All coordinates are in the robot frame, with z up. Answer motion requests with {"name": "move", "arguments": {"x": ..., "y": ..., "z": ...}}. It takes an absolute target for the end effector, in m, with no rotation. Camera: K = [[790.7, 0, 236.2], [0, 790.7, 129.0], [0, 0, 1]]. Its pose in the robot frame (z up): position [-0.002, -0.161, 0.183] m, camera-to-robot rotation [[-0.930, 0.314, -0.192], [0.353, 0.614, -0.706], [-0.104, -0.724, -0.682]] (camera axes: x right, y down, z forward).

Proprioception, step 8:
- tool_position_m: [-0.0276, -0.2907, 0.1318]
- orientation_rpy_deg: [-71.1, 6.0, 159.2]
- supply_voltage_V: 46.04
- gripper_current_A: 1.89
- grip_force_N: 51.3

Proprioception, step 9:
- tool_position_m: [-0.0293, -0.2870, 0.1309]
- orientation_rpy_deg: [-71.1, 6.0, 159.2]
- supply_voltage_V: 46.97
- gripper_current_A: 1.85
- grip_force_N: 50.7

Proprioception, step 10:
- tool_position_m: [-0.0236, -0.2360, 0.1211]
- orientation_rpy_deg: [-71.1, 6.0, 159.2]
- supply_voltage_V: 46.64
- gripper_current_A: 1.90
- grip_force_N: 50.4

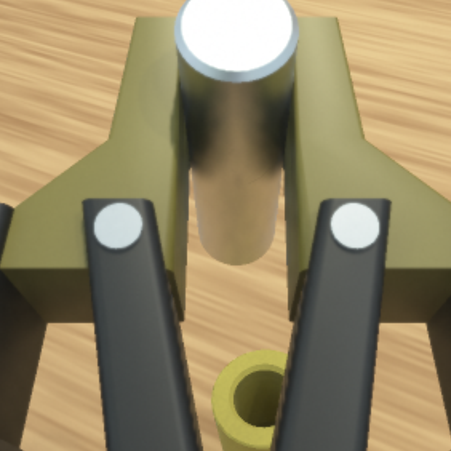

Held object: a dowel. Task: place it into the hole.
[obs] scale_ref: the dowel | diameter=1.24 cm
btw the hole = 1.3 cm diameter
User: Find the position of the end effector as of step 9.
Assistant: [-0.0293, -0.2870, 0.1309]
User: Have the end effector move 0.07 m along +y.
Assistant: {"name": "move", "arguments": {"x": -0.0236, "y": -0.1660, "z": 0.1211}}
